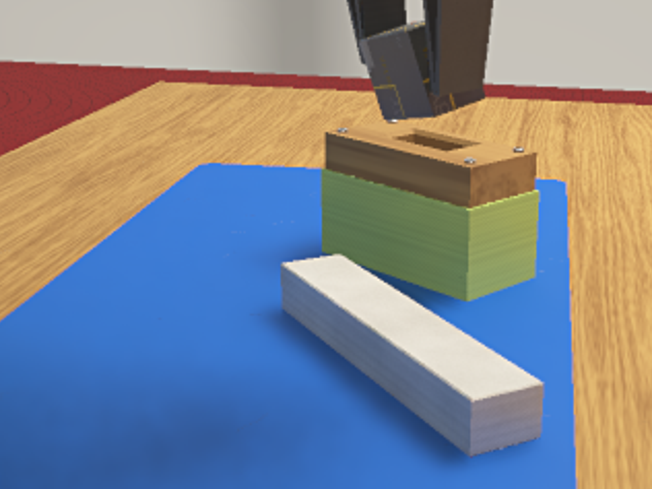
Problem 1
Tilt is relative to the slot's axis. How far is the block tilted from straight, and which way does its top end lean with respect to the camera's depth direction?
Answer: 4 degrees, top end away from the camera
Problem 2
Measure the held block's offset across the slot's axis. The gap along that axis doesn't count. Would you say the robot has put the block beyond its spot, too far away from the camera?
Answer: No
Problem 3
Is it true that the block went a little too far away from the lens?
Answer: No
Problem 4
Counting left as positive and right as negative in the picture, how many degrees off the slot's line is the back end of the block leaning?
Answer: 18°
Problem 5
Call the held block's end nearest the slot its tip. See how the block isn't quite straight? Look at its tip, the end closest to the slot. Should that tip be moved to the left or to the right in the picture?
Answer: Left
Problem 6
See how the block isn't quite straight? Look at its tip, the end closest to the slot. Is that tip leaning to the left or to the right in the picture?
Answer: Right
